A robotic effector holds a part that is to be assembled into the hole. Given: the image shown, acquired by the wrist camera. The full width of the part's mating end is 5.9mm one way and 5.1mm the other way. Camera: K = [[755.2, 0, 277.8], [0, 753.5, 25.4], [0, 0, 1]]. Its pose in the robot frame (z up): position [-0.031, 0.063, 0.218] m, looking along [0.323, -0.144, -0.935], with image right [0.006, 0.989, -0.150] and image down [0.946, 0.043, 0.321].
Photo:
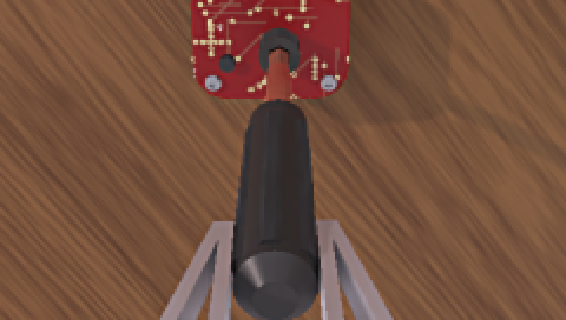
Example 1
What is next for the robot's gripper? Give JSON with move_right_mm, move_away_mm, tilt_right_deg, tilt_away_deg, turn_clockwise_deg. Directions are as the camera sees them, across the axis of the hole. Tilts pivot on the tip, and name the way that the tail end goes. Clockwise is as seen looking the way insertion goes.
{"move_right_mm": 0.0, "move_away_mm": 0.2, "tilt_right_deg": 0, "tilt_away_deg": 0, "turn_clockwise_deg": 0}
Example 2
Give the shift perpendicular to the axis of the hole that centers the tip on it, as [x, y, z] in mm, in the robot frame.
[0.2, 0.0, 0.0]
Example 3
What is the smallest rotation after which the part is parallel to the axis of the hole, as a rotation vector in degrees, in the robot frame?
[0, 0, 0]
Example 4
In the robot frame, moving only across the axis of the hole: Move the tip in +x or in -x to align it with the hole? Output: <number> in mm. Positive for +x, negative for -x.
+0.2
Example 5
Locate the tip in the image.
[279, 58]
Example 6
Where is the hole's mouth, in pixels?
[279, 57]
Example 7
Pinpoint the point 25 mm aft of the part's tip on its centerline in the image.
[278, 97]
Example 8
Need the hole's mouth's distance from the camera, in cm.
20.0 cm
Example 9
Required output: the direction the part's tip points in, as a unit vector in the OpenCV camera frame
[0.01, -0.32, 0.95]
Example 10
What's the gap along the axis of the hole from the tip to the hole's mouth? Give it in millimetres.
1.3 mm
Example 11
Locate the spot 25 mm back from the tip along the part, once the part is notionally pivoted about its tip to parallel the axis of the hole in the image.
[278, 97]
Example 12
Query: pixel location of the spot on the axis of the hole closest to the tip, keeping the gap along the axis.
[279, 59]
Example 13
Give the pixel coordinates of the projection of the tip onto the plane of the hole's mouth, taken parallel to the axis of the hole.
[279, 56]
